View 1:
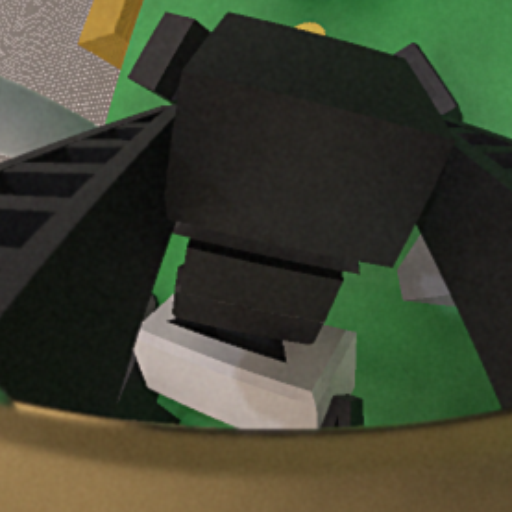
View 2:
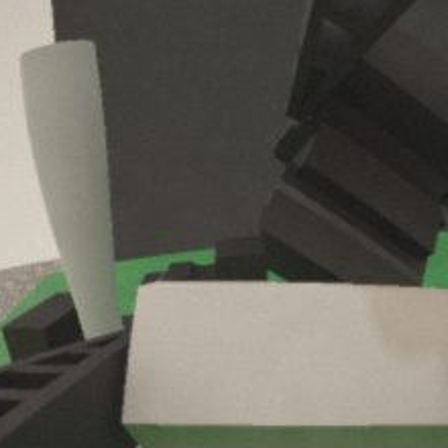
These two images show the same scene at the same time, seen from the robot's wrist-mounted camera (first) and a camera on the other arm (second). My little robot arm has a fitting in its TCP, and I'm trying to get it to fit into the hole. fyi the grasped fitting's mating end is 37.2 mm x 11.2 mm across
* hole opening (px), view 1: (233, 328)
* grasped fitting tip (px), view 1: (244, 317)
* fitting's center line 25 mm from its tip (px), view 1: (264, 249)
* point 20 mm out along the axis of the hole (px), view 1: (223, 270)
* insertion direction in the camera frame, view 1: [0.07, 0.93, 0.37]
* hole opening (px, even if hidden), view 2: (299, 318)
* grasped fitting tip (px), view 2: (324, 287)
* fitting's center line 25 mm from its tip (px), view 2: (356, 202)
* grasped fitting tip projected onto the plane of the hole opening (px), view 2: (326, 316)
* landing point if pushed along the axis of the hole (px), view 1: (247, 335)
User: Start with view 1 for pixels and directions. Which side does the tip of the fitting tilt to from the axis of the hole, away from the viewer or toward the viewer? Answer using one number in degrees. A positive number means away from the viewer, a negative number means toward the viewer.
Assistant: 13
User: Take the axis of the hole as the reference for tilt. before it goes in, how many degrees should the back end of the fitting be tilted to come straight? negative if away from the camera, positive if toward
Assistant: -13°
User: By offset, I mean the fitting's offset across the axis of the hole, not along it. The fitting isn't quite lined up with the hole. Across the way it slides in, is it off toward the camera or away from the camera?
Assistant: toward
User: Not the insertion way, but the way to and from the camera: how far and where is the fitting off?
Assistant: 3.9 mm too close to the camera
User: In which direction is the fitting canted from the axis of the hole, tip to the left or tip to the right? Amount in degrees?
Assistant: 16° left
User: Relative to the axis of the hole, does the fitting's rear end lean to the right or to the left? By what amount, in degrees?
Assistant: 16° right
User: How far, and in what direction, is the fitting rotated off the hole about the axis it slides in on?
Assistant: 25 degrees counterclockwise
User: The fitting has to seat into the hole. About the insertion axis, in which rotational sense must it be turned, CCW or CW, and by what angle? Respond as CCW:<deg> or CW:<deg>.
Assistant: CW:25
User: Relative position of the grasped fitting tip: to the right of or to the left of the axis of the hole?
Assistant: right
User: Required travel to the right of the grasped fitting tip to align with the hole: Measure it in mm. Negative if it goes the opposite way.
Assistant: -3.5
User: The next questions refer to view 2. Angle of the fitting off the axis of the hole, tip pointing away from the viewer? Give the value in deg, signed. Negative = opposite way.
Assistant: -3
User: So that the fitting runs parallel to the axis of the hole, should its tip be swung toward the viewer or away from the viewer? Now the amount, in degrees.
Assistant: 3° away
